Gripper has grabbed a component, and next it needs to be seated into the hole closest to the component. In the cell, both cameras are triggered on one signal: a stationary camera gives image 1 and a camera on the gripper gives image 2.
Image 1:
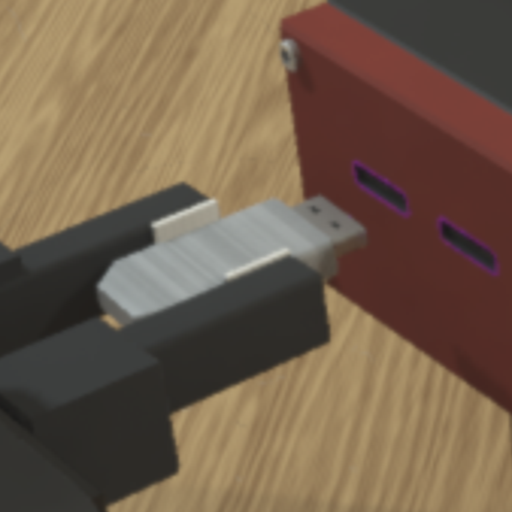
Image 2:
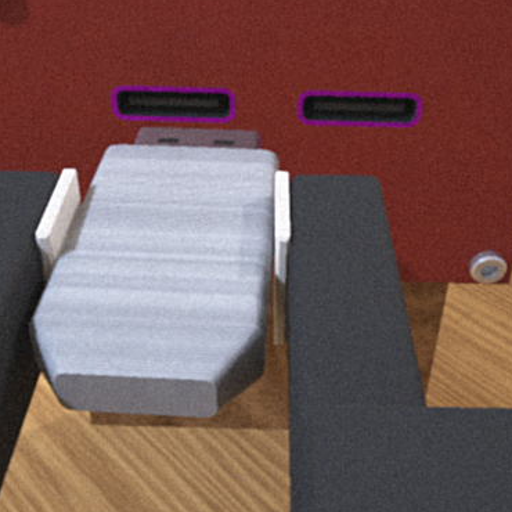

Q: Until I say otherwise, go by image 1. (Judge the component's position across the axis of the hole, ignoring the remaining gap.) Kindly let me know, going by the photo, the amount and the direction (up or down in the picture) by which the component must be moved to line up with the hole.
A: Up, 2.8 mm
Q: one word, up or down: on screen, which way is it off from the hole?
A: down
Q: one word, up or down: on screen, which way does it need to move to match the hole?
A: up
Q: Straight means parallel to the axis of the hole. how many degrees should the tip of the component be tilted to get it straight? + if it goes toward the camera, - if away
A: -2.6°
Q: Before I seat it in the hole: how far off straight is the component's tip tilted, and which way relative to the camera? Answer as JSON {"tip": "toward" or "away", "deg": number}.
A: {"tip": "toward", "deg": 2.6}
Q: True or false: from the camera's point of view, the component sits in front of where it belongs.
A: True
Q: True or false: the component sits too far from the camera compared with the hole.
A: False
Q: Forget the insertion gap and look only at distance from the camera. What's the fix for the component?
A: Move it away from the camera.
